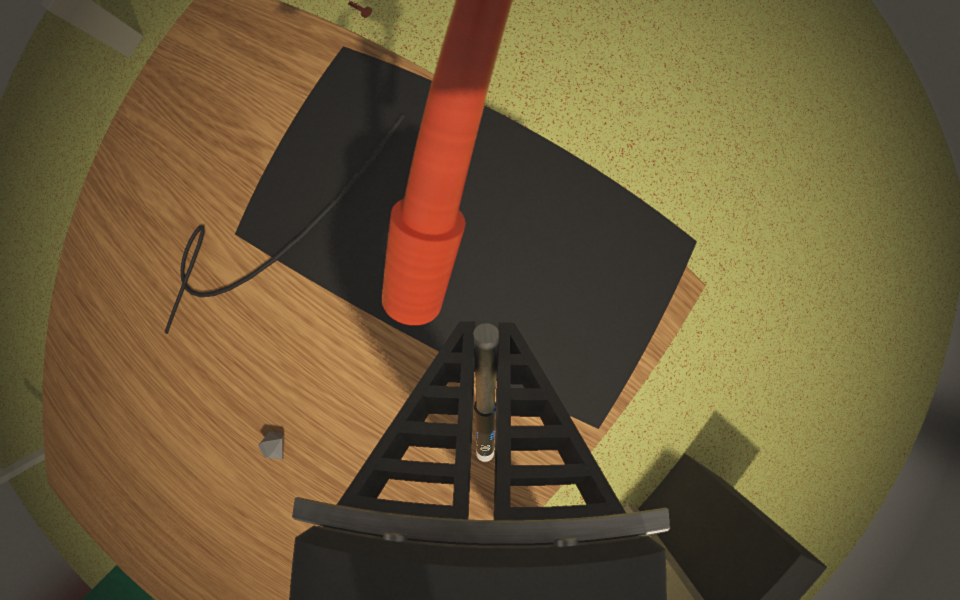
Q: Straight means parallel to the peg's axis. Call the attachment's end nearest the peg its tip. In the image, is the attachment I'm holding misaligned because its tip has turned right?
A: No

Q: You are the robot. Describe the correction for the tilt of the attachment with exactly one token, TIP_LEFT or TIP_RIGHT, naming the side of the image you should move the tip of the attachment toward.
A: TIP_RIGHT

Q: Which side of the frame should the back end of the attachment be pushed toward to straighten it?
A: Left

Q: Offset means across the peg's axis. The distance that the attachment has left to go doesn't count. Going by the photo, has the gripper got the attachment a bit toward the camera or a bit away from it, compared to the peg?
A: A bit toward the camera, 5.6 mm.

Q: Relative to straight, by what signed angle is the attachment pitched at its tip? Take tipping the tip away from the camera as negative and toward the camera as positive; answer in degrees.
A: -3°

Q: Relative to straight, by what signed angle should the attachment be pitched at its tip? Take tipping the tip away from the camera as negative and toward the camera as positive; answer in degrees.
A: +3°

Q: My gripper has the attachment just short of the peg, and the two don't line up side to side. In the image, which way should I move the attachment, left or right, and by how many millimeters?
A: Right, 16.8 mm

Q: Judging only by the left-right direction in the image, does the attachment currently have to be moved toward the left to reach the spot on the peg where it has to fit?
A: No

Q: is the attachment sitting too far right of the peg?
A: no
